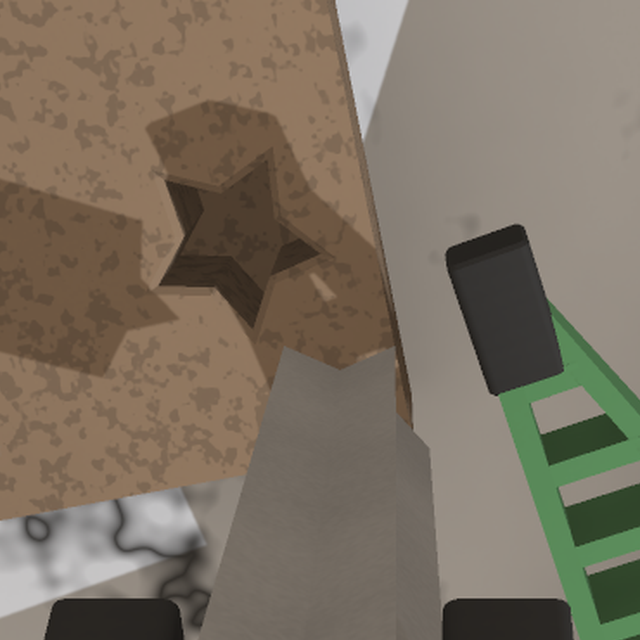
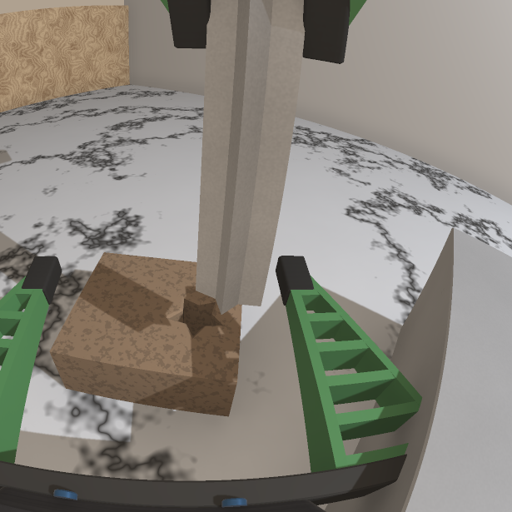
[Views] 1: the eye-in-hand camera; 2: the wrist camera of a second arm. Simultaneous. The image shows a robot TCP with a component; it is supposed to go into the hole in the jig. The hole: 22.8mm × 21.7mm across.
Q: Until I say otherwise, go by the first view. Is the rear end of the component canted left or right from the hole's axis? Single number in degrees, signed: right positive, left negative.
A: 0

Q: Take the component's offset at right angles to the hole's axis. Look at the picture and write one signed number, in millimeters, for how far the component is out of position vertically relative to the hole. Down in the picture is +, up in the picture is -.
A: +15.9 mm

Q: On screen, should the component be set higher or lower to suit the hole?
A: higher

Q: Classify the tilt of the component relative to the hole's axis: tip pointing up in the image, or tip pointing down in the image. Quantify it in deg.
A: 0°

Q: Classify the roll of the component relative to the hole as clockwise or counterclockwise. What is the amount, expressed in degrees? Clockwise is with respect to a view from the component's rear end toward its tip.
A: clockwise, 11°

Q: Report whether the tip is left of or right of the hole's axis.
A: right

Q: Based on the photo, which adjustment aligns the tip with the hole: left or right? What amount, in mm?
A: left, 15.4 mm
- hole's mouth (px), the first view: [232, 244]
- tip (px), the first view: [341, 420]
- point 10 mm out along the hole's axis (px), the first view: [224, 257]
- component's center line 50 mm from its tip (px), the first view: [324, 564]
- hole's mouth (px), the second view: [196, 314]
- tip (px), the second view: [230, 291]
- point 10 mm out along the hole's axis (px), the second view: [197, 296]
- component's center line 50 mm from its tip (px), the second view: [248, 138]
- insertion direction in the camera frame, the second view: [-0.02, 0.78, 0.62]
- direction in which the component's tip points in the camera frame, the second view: [-0.02, 0.79, 0.62]
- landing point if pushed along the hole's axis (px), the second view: [221, 351]
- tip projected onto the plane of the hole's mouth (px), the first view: [348, 360]
